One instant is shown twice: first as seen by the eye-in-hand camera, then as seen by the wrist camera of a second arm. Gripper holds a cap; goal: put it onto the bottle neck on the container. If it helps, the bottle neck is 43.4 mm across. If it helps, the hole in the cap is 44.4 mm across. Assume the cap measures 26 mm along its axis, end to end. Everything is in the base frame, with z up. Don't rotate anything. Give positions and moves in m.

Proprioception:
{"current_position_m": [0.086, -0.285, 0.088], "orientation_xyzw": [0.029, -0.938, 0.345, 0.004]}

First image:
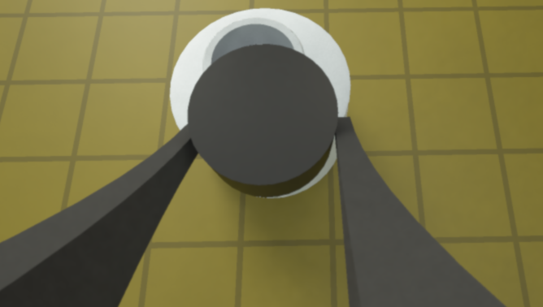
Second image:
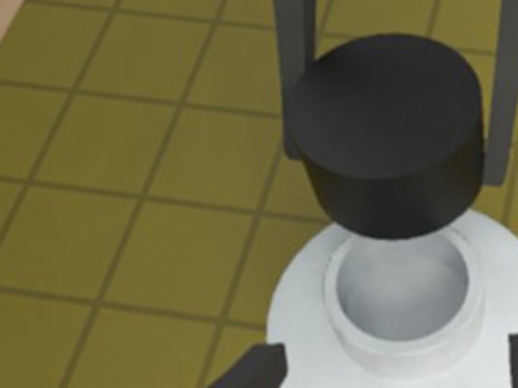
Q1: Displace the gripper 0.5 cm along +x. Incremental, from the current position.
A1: [0.005, 0.000, 0.000]
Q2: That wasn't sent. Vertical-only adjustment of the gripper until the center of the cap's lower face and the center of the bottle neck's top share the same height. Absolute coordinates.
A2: [0.086, -0.285, 0.085]
